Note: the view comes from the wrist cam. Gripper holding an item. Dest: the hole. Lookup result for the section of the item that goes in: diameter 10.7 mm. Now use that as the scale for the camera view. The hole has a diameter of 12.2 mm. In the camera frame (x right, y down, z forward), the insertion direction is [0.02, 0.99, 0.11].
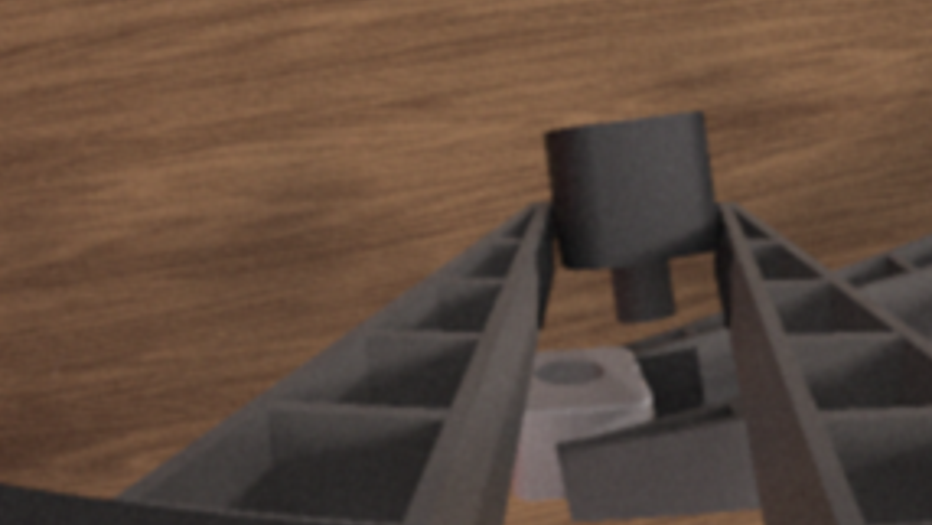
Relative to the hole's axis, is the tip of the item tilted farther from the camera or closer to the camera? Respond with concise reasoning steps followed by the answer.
If it were straight, the item would be seen about 71° from end-on
It's seen about 81° from end-on
Its rear end leans 81 - 71 = 10° farther from the camera, so its tip points closer to the camera
Answer: closer
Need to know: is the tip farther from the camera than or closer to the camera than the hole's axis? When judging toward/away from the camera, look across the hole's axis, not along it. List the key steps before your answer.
Tip at (646, 318), hole at (569, 372)
Gap along the axis ≈ 7.7 mm
Pushed straight in, it lands at (647, 359)
Its miss has a component of 10.9 px farther from the camera
Scale that way ≈ 2.04 px/mm
Offset = 10.9 / 2.04 = 5.3 mm
Answer: farther
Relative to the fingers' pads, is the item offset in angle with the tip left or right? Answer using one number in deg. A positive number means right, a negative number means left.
8
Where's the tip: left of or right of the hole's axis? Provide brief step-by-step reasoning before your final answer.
Tip at (646, 318), hole at (569, 372)
Gap along the axis ≈ 7.7 mm
Pushed straight in, it lands at (647, 359)
Its miss has a component of 78.5 px right
Scale that way ≈ 5.71 px/mm
Offset = 78.5 / 5.71 = 13.7 mm
Answer: right
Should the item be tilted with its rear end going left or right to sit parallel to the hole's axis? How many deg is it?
right, 6°
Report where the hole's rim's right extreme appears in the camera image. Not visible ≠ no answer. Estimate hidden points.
(604, 371)
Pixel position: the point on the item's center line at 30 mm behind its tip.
(624, 149)
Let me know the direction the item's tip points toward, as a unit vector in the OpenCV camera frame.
[0.13, 0.99, -0.06]
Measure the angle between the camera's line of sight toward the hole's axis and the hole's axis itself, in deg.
69°
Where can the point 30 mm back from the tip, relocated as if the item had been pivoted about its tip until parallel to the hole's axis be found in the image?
(642, 150)
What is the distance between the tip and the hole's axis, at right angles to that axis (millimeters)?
14.8 mm
